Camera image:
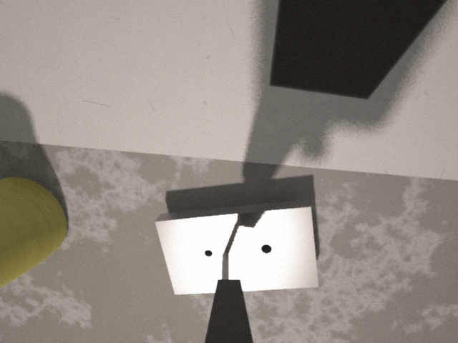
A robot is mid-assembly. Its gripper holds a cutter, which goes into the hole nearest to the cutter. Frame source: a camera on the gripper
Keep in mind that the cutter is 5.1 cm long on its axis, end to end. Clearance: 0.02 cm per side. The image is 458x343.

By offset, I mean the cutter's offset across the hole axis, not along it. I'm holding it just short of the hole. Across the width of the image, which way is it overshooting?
To the right.
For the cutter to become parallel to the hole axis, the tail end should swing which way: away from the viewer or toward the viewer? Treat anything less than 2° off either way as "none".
away
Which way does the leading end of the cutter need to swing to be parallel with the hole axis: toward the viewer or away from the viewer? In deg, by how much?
toward, 6°
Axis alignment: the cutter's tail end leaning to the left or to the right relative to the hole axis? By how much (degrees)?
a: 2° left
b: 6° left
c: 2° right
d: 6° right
d
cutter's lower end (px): x=225, y=255
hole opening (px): x=208, y=253
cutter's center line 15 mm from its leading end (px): x=225, y=273
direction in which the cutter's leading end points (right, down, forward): [0.00, -0.26, 0.97]
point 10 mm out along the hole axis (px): x=204, y=266
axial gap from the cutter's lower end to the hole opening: 0.3 mm
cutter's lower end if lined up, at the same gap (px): x=208, y=253
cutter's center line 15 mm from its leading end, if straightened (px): x=220, y=276
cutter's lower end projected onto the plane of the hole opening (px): x=225, y=254
